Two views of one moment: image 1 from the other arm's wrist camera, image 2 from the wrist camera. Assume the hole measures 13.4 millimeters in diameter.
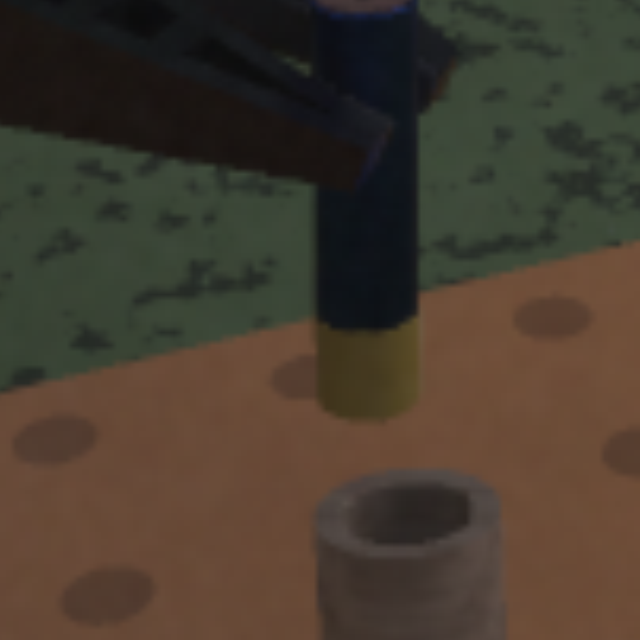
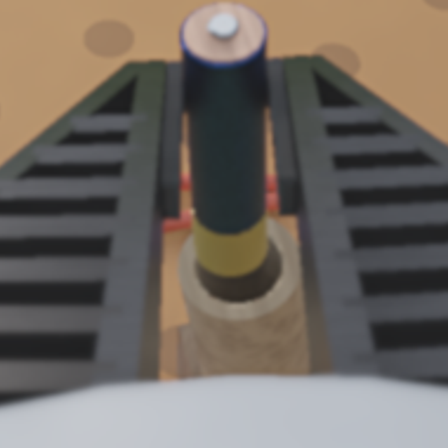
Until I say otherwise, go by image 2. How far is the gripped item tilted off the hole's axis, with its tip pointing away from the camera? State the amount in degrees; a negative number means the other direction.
-3
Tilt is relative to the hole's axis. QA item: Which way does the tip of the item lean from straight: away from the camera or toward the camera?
The tip leans 3° toward the camera.
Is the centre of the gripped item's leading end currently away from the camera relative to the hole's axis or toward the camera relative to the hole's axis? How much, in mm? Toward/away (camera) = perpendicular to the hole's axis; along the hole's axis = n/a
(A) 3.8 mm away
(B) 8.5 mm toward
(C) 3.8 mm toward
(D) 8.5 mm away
C
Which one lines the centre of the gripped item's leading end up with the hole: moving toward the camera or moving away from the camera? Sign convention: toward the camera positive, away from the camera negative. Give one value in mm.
-3.8
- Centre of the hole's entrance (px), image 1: [407, 511]
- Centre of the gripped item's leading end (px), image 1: [368, 397]
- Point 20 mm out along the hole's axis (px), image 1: [398, 327]
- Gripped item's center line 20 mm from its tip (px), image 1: [366, 218]
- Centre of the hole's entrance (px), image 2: [239, 265]
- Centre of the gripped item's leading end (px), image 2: [230, 247]
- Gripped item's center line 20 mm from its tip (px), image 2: [227, 160]
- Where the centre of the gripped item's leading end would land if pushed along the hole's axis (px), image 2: [237, 287]
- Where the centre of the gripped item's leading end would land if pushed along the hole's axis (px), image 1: [373, 505]
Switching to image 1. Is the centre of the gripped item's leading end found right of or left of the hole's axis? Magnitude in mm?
3.4 mm left
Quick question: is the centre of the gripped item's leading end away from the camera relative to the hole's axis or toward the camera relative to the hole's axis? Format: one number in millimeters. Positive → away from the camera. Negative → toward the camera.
1.9
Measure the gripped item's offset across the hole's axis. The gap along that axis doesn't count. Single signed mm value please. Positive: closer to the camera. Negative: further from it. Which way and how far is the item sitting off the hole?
-1.9
